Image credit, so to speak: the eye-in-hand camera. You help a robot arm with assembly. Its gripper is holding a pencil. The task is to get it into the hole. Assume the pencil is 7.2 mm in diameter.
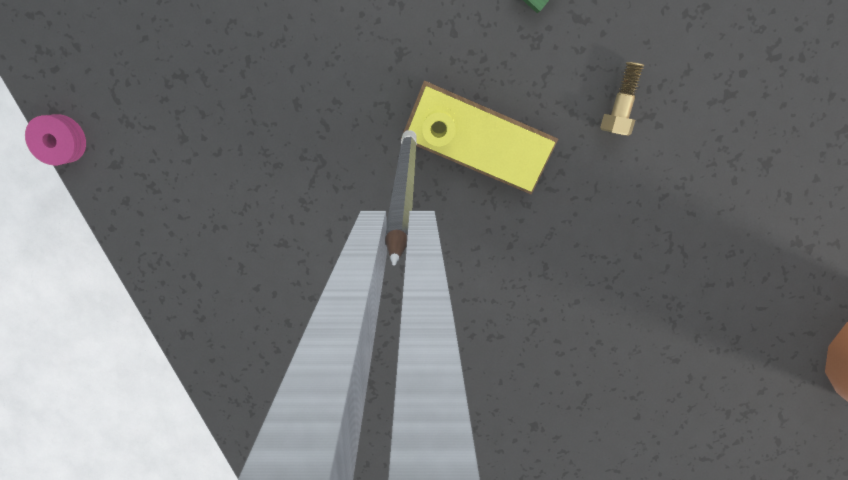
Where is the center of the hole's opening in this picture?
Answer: [438, 129]

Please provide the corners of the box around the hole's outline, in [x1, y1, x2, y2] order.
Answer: [430, 121, 447, 138]

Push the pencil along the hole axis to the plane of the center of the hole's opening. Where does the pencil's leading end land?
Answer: [410, 135]

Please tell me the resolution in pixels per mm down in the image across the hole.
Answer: 2.0

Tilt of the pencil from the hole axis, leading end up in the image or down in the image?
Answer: up

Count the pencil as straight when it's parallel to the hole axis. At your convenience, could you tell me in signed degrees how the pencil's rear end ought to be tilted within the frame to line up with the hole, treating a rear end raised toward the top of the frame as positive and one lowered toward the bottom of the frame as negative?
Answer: +6°

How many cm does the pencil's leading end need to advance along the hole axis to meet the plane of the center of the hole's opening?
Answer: Hard to tell when looking along the axis: roughly 0 to 2.5 cm. A look from the side would help.

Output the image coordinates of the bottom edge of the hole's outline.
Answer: [438, 138]

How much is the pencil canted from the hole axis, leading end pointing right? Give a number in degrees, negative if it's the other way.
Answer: -2

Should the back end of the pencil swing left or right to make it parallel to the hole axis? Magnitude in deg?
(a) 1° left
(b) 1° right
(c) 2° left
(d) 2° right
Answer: c

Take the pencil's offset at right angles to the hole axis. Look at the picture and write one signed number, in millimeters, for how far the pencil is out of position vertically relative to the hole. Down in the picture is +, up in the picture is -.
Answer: +3 mm

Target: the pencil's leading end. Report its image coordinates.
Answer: [409, 137]
